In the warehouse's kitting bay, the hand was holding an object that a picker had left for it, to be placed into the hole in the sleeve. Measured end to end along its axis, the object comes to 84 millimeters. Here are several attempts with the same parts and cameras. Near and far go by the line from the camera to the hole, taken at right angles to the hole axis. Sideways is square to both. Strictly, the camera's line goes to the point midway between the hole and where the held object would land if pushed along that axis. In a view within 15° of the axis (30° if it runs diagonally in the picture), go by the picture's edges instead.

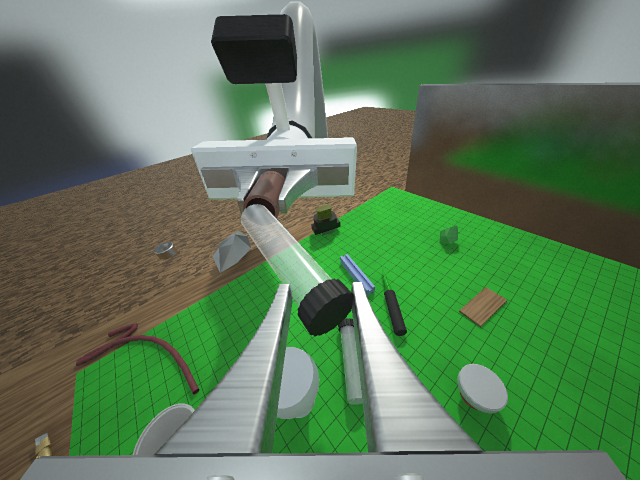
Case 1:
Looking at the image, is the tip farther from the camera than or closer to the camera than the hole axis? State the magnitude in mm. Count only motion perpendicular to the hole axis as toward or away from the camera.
farther, 1 mm
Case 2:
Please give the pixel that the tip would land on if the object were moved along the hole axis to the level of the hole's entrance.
(257, 211)

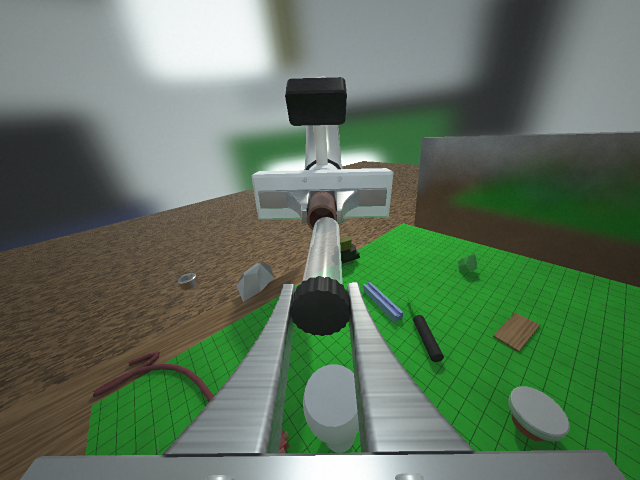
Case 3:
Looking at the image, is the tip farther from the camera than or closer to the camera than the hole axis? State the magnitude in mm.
farther, 3 mm
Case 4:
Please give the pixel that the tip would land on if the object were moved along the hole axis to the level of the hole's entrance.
(326, 223)

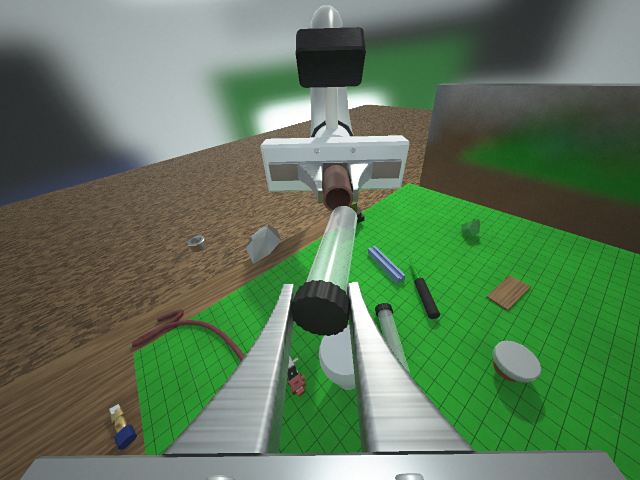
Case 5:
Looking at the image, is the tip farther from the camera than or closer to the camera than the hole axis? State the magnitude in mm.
farther, 4 mm
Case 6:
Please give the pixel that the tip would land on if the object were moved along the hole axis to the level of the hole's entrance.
(342, 203)

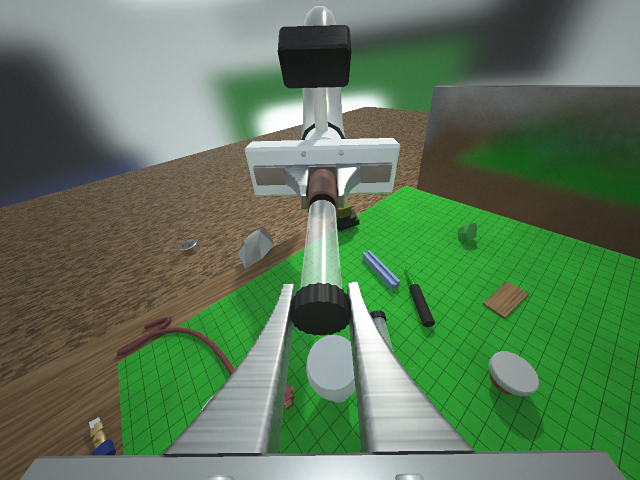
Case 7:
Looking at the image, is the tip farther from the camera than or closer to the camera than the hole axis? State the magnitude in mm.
0 mm
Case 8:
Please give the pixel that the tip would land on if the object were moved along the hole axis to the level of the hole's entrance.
(322, 205)

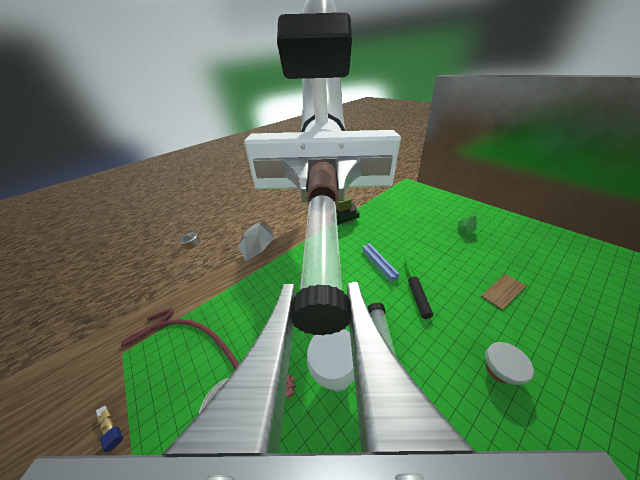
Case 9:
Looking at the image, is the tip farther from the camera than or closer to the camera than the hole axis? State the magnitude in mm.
0 mm
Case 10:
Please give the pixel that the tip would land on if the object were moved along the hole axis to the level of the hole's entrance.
(322, 198)
